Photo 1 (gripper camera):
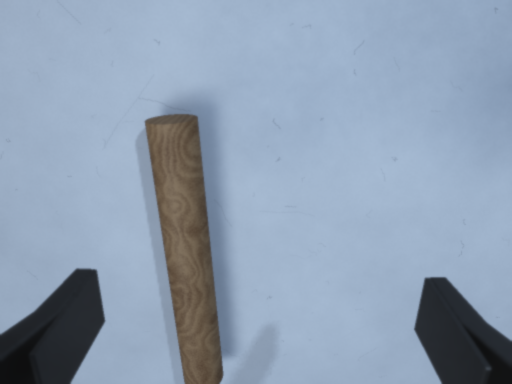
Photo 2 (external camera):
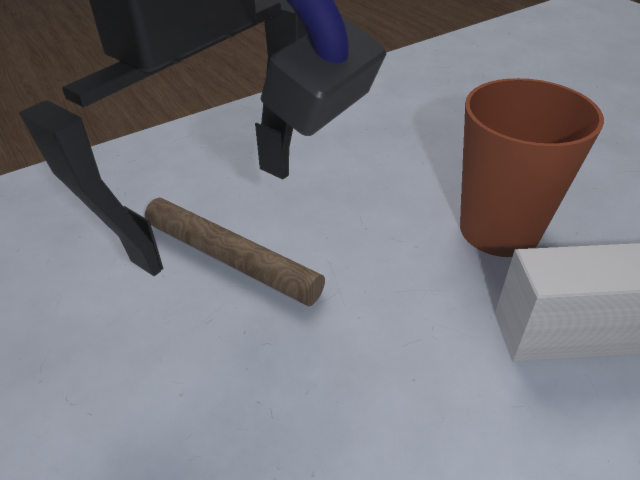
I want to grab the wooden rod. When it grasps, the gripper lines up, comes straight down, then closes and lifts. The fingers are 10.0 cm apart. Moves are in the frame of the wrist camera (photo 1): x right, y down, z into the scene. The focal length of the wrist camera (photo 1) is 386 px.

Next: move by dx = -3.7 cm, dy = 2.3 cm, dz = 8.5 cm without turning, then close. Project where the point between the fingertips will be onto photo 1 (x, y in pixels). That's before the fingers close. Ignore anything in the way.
[189, 298]

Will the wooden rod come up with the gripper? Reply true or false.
false

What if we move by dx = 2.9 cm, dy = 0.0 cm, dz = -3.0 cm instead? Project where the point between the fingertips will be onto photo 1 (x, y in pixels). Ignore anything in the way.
[380, 334]

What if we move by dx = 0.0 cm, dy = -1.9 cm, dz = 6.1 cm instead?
[258, 223]
